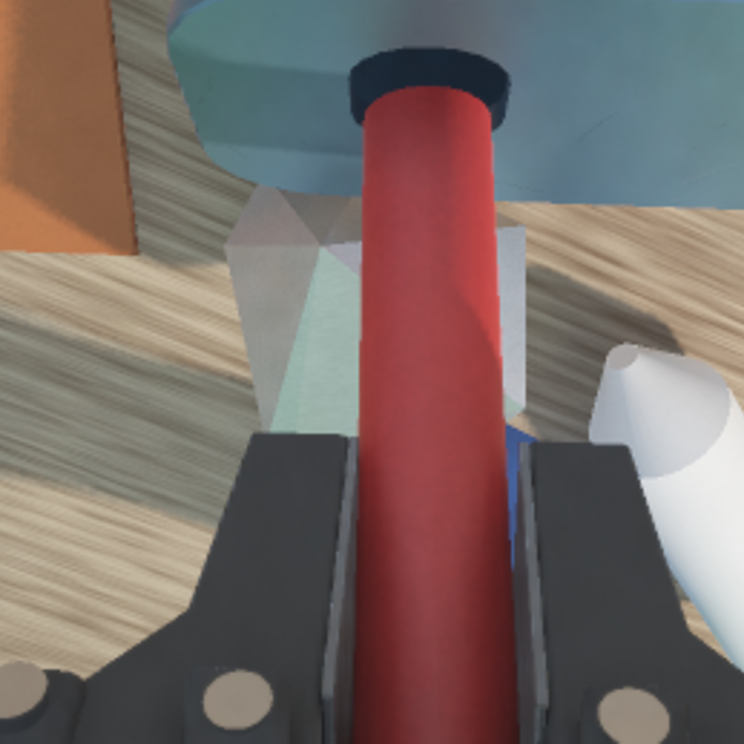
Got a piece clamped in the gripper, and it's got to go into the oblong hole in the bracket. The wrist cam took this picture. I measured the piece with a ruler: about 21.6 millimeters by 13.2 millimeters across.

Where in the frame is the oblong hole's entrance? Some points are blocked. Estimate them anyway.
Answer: [428, 99]
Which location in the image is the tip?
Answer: [427, 142]
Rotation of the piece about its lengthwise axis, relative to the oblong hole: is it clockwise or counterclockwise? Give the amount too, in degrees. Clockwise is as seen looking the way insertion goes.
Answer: 1° counterclockwise
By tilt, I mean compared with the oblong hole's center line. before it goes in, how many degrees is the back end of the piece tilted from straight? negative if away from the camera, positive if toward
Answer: +10°
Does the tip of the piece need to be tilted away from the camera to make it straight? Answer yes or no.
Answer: no
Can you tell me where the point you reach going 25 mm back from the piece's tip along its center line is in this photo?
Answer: [430, 364]
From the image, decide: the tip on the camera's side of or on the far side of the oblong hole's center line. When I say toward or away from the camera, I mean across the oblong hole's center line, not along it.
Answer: Far side
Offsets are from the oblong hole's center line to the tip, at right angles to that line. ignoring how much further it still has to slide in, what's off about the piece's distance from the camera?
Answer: it's too far
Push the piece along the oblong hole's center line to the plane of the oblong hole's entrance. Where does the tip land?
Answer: [427, 125]
